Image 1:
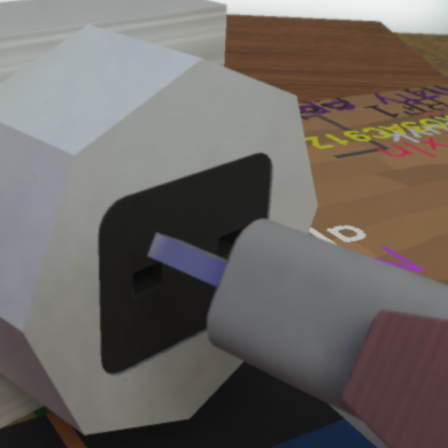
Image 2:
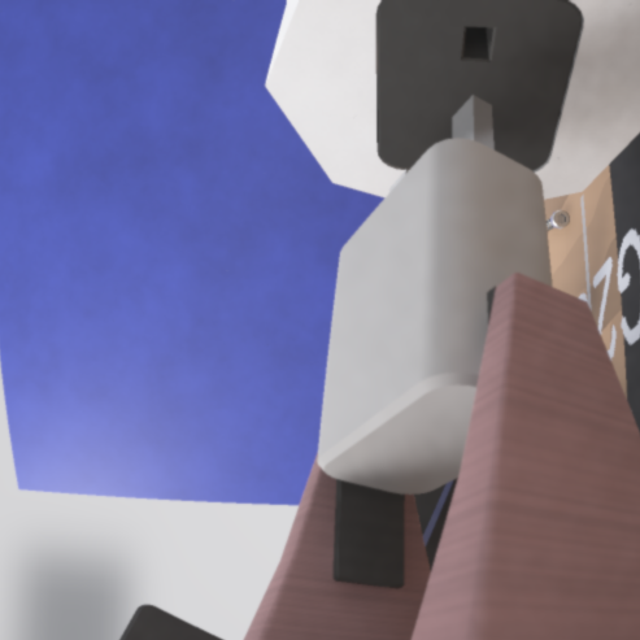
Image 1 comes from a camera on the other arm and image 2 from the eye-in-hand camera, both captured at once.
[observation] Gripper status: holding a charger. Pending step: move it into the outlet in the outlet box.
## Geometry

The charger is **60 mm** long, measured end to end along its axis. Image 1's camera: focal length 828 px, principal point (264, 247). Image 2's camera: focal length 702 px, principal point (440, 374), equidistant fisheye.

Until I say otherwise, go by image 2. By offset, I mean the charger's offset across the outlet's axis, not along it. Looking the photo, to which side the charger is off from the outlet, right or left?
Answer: Left
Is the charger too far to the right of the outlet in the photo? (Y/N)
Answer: N
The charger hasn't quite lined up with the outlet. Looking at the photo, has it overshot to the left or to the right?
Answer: It has overshot to the left.
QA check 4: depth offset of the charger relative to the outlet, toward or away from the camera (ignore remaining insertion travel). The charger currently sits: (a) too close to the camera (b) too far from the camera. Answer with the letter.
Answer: b
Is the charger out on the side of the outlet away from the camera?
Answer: Yes
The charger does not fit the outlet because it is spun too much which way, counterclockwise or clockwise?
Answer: clockwise
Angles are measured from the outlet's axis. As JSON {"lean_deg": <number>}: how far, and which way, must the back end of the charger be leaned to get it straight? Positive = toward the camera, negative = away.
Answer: {"lean_deg": -2}
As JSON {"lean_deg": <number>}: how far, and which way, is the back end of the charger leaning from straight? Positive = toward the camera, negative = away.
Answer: {"lean_deg": 2}
